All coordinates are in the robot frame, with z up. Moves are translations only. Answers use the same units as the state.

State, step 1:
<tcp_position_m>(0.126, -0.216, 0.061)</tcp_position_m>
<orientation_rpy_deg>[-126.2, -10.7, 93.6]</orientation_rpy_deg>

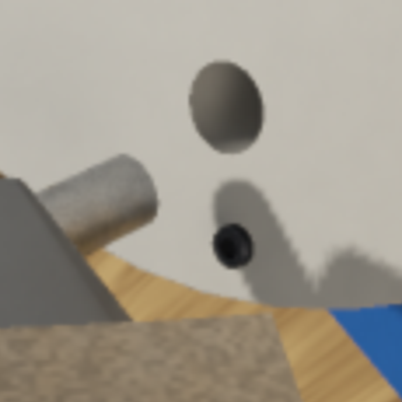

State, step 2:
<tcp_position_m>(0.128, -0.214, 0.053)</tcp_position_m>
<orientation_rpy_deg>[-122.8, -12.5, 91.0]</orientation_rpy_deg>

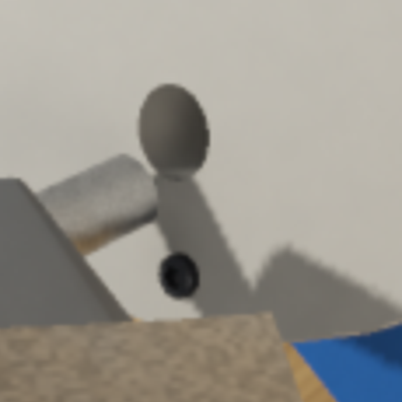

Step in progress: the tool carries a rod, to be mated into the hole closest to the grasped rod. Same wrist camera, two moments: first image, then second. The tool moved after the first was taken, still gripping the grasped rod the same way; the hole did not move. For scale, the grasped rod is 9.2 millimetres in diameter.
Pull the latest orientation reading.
[-122.8, -12.5, 91.0]
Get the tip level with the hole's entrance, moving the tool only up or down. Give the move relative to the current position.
(0.000, 0.000, -0.005)
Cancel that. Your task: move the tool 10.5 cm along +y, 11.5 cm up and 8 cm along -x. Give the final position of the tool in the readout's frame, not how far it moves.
(0.048, -0.109, 0.168)
